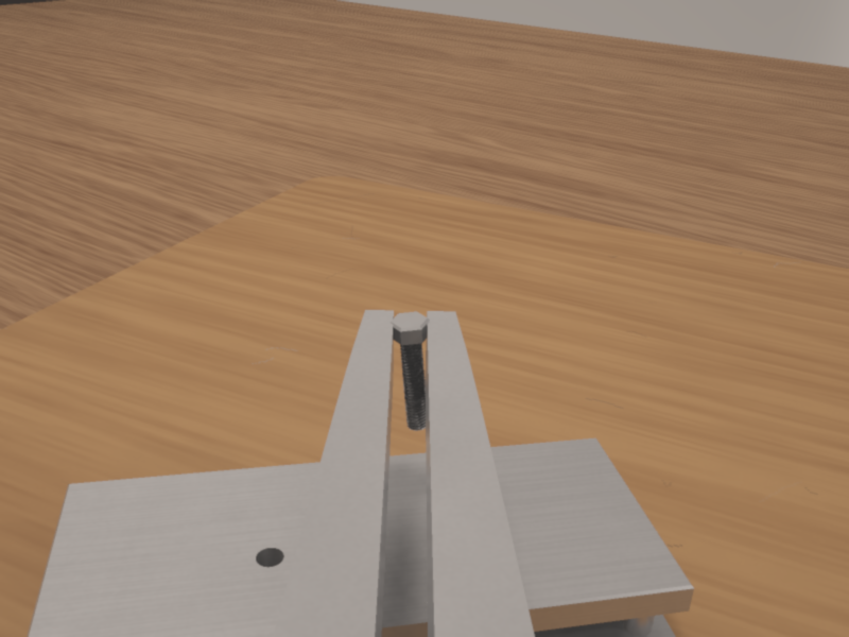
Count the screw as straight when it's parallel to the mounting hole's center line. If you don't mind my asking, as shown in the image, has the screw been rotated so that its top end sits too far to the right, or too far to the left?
Its top end sits 6° too far to the left.
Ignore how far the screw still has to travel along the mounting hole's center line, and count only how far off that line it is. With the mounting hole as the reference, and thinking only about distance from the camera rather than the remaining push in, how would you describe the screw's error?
Further from the camera than the target
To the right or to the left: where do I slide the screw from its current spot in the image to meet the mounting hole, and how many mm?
To the left, 26 mm
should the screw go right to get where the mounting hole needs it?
no
